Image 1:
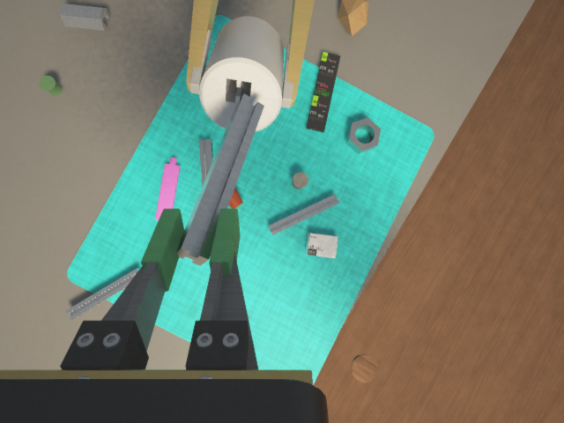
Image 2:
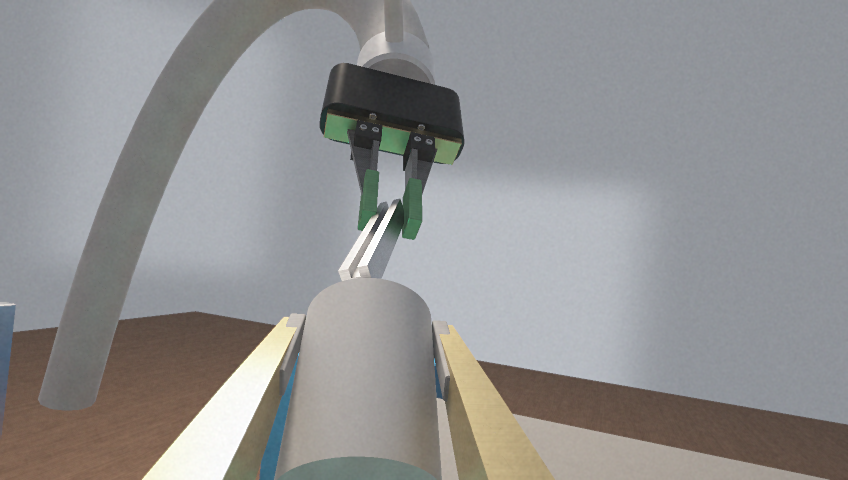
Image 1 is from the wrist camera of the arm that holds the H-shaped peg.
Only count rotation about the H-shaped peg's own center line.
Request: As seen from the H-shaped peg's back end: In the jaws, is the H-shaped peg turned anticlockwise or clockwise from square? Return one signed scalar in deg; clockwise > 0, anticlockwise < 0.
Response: 29
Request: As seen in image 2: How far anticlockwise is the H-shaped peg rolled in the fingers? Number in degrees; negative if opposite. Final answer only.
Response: 29
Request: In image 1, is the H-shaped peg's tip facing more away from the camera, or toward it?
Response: Away
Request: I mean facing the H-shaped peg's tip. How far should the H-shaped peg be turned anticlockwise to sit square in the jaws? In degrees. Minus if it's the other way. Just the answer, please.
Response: -29
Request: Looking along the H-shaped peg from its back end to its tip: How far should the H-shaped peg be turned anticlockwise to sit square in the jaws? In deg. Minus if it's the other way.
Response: 29
